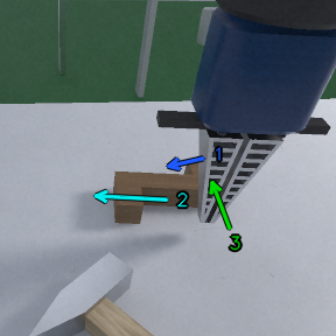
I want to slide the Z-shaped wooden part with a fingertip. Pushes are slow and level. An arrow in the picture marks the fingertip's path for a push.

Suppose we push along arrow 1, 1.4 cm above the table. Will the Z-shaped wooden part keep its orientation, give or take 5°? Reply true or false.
true
